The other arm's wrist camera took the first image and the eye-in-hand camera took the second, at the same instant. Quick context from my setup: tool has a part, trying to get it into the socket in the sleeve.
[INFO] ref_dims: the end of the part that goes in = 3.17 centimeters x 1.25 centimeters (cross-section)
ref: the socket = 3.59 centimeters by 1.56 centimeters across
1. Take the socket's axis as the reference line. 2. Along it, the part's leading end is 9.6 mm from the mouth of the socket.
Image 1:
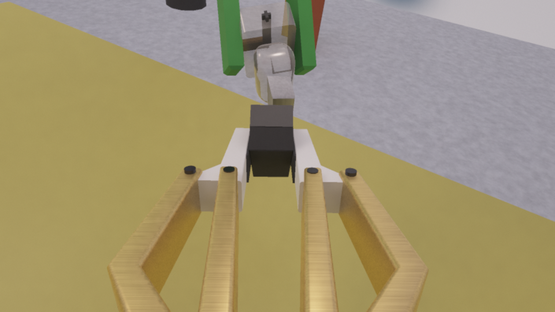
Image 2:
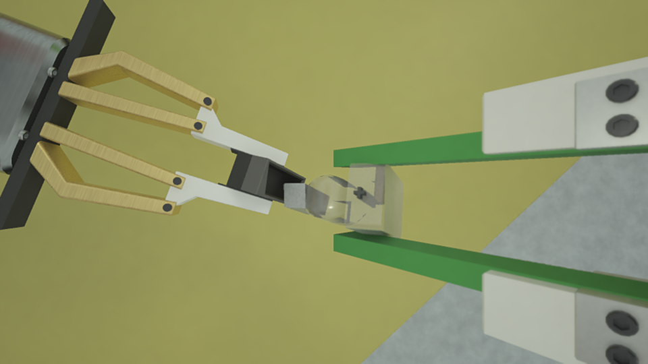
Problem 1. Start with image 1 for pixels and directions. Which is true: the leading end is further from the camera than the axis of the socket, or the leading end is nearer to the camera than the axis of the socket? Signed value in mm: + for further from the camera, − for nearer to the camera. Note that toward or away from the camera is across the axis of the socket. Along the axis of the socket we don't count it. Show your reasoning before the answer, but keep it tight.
Image 1: leading end at (283, 110), socket at (271, 123)
Image 2: leading end at (296, 200), socket at (284, 185)
Let g be the gap along the axis, d the offset away from image 1's camera, and s the offset to the right in image 1
s ≈ 6.3 mm
In image 1 it looks 7.1 mm out along the axis: 0.9 g - 0.44 d + 0.01 s = 7.1
In image 2 it looks 9.3 mm out along the axis: 0.8 g + 0.6 d - 0.06 s = 9.3
Solving: g = 9.5 mm, d = 3.5 mm
Answer: 3.5
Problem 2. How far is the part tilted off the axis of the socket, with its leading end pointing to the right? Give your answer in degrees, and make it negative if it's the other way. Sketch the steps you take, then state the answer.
Leading end at (283, 110)
50 mm back along its center line: (265, 40)
If it were straight, that would be at (283, 38)
The difference has a component of 17.3 px to the left
At about 1.63 px/mm, that's 17.3 / 1.63 = 10.6 mm
Its rear end leans asin(10.6 / 50) = 12° that way, so its leading end points to the right
Answer: 12
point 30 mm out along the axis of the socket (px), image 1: (272, 76)
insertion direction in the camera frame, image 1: [-0.01, 0.94, -0.35]
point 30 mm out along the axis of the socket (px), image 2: (327, 196)
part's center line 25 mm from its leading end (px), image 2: (335, 201)
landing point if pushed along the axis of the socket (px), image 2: (283, 196)
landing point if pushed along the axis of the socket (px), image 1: (283, 126)
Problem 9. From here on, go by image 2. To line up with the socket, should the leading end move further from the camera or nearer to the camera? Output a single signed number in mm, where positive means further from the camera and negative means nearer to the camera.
-2.8
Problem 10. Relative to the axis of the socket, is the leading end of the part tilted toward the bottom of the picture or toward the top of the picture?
down
